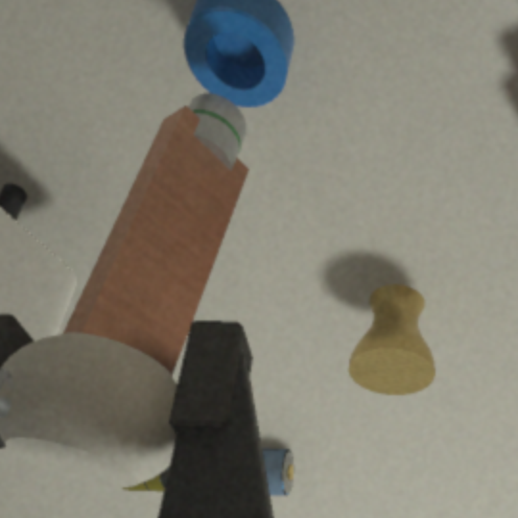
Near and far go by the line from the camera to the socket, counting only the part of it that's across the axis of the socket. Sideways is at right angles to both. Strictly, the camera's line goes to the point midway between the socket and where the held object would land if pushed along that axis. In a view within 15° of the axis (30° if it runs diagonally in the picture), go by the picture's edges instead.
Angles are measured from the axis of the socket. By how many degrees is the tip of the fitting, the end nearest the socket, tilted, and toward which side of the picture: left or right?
4° to the right
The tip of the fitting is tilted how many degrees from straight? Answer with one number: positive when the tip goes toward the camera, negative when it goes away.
+6°
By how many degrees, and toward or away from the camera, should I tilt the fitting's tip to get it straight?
6 degrees, away from the camera.
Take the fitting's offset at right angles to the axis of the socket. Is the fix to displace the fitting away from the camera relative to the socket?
No
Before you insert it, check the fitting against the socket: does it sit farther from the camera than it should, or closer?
Farther
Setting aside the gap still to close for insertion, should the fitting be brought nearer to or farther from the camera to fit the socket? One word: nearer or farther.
nearer
